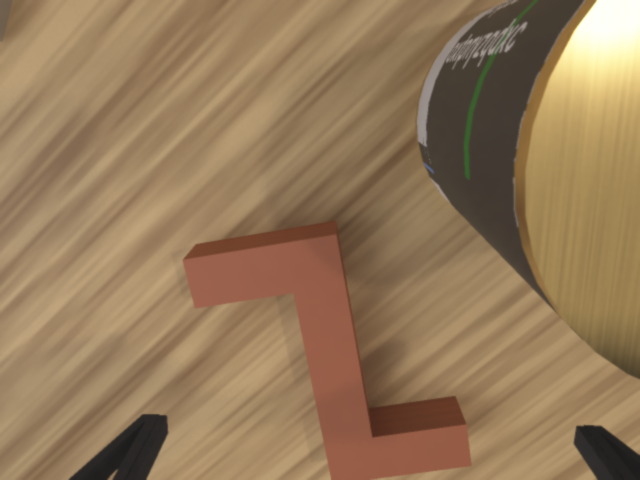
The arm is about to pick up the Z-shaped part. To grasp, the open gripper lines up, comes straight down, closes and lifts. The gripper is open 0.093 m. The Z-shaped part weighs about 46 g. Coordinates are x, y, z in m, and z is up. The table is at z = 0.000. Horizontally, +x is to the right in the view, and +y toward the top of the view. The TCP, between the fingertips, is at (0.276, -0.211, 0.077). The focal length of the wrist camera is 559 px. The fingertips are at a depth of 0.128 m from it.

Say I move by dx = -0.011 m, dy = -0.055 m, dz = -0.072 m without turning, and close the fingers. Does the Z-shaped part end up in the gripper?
No

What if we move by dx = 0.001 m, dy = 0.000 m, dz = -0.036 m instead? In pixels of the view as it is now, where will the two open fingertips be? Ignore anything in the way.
(205, 352) and (525, 359)
